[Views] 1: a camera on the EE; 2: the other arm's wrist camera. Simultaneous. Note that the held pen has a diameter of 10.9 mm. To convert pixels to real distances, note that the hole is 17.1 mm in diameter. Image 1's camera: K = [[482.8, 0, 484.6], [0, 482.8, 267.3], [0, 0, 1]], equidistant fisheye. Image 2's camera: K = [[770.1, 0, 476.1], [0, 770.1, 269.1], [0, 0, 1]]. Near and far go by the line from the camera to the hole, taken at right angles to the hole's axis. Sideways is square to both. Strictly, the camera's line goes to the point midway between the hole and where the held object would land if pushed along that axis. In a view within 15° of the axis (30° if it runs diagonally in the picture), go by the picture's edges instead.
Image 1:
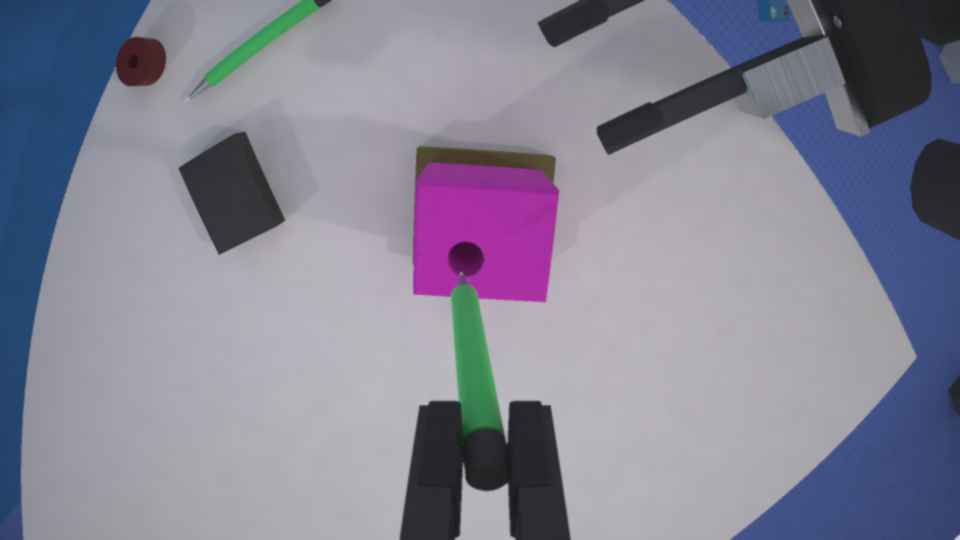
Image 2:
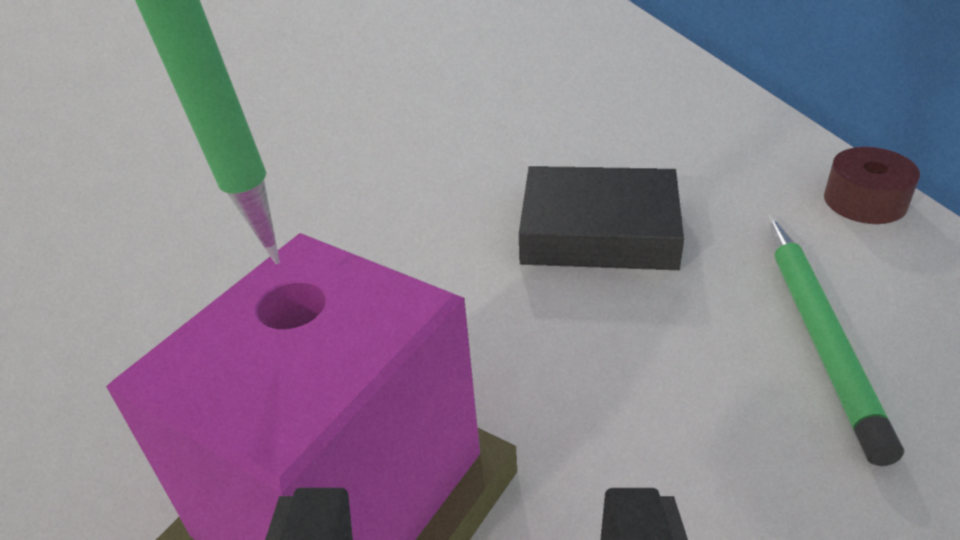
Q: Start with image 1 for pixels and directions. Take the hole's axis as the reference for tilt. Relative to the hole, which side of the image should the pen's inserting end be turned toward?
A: Right

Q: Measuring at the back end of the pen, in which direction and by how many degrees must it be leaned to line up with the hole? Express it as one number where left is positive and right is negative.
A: +5°

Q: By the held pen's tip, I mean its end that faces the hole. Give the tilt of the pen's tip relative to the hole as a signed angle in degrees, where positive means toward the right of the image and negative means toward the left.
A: -5°

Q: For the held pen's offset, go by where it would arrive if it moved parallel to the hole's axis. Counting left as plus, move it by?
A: -2 mm

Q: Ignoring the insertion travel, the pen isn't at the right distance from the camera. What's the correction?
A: Bring it closer to the camera.
